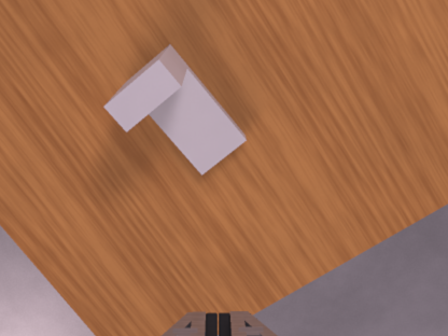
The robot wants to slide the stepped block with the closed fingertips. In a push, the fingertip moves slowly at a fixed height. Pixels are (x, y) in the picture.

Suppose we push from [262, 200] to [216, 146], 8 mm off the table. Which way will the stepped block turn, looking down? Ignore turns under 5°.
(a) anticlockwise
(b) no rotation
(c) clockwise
b
